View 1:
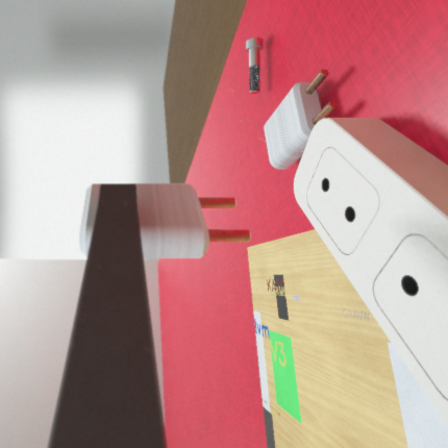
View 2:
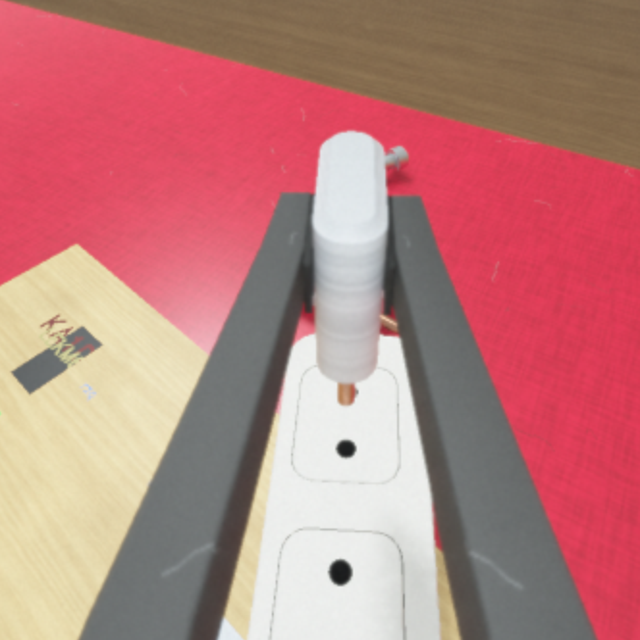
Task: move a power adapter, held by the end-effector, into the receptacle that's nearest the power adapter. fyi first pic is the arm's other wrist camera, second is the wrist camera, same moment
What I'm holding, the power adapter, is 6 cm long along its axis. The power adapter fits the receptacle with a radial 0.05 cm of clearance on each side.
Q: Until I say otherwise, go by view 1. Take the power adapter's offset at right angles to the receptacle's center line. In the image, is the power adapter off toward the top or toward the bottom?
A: Bottom
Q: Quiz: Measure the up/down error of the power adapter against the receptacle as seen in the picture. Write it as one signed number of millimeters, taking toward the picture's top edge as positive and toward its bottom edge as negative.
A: -7.8 mm
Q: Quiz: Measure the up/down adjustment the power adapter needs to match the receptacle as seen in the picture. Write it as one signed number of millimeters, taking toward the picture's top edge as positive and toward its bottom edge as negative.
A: +7.8 mm
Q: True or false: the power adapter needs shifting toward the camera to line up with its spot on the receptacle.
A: False
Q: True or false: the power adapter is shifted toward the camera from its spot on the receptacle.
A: True
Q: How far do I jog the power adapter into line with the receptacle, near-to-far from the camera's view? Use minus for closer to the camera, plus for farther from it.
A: +8.7 mm
